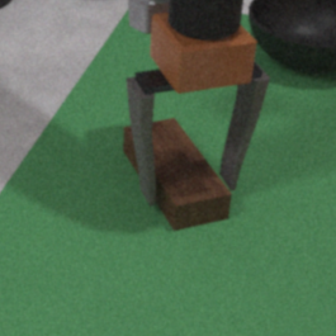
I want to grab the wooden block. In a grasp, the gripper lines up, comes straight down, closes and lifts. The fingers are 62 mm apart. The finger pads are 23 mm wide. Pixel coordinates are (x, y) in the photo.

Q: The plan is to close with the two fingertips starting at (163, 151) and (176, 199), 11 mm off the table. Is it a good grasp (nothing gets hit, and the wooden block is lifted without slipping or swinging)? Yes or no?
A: No
